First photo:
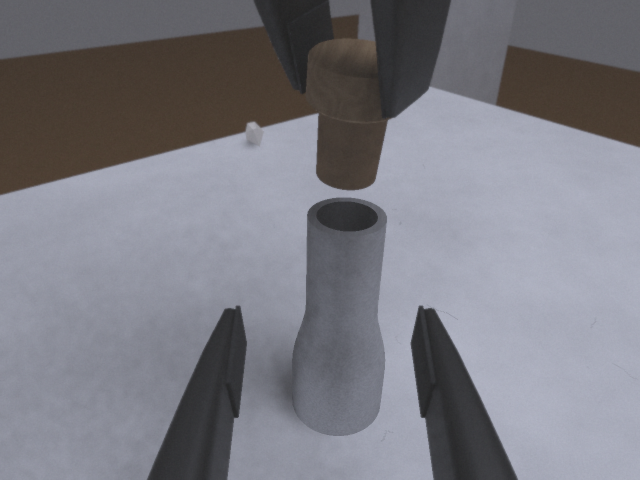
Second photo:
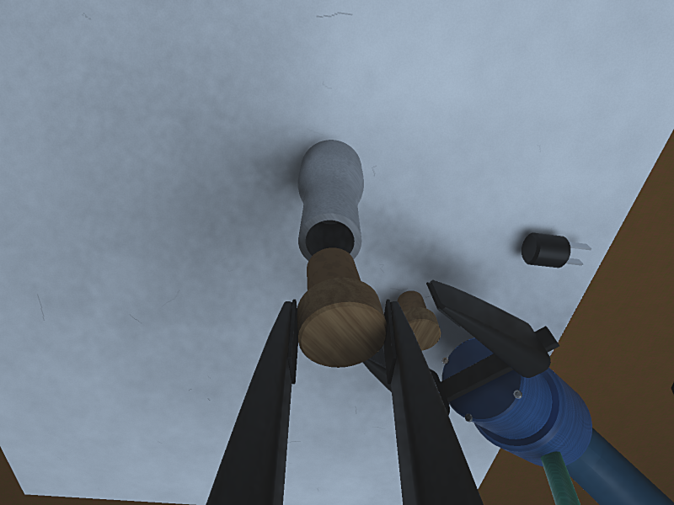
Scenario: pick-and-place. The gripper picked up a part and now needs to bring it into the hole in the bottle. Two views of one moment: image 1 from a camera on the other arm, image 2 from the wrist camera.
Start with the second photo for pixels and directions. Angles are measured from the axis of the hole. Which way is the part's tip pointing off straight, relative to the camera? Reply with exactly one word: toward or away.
toward
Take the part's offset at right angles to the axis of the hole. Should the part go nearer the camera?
Yes
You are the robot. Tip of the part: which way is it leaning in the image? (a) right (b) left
b
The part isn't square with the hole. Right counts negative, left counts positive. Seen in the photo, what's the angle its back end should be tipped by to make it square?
7°
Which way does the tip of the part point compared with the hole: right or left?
Left
